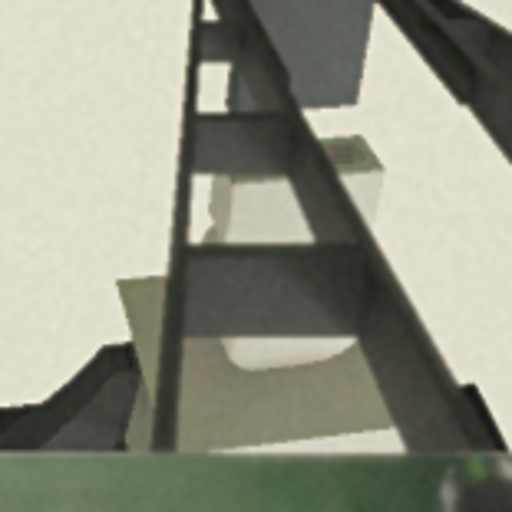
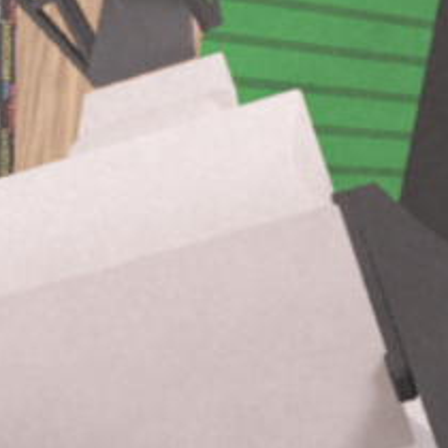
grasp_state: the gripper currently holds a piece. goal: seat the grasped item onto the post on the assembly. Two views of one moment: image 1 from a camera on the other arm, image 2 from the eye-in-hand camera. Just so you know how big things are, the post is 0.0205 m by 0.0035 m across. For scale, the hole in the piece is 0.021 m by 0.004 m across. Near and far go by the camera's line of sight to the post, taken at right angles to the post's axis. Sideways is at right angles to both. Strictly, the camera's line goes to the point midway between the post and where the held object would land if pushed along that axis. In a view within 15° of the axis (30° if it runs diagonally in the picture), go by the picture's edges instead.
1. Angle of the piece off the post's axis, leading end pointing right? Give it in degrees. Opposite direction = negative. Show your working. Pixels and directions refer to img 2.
Leading end at [159, 92]
50 mm back along its center line: [160, 290]
If it were straight, that would be at [157, 282]
The difference has a component of 3.9 px right
At about 8.52 px/mm, that's 3.9 / 8.52 = 0.5 mm
Its back end leans asin(0.5 / 50) = 1° that way, so its leading end points left
Answer: -1
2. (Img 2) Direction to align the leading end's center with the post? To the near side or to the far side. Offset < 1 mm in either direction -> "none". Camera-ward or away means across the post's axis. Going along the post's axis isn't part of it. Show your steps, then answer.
Img 2: leading end at [159, 92], post at [141, 66]
Img 1: leading end at [300, 157], post at [291, 103]
Let g be the gap along the axis, d the offset away from img 2's camera, and s the offset to the right in img 2
s ≈ 3.3 mm
In img 2 it looks 4.3 mm out along the axis: 0.42 g + 0.91 d - 0.02 s = 4.3
In img 1 it looks 7.6 mm out along the axis: 0.79 g - 0.39 d - 0.48 s = 7.6
Solving: g = 11.4 mm, d = -0.5 mm
Answer: none
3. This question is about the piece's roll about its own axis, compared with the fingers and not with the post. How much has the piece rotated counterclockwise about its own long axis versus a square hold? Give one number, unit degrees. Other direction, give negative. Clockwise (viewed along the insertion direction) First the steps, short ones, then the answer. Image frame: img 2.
Across its leading end, its midline runs from [91, 113] to [228, 71]
Square in the fingers, that would run from [91, 113] to [228, 71]
So it's rolled about 0°
Answer: 0
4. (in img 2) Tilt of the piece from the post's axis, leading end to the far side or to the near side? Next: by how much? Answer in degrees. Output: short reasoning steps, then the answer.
Leading end at [159, 92]
50 mm back along its center line: [160, 290]
If it were straight, that would be at [157, 282]
The difference has a component of 7.8 px to the far side
At about 7.16 px/mm, that's 7.8 / 7.16 = 1.1 mm
Its back end leans asin(1.1 / 50) = 1° that way, so its leading end points to the near side
Answer: Near side, 1°
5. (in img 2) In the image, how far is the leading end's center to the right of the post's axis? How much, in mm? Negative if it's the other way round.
3.3
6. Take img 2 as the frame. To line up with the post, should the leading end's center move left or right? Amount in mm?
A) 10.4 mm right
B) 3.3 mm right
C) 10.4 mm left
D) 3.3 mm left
D
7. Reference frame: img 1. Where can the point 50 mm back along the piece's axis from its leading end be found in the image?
[262, 381]
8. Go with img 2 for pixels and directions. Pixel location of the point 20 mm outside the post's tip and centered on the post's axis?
[138, 117]
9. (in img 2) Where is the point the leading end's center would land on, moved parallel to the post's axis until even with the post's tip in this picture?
[159, 64]
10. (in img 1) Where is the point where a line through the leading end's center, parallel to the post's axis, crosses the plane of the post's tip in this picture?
[309, 97]
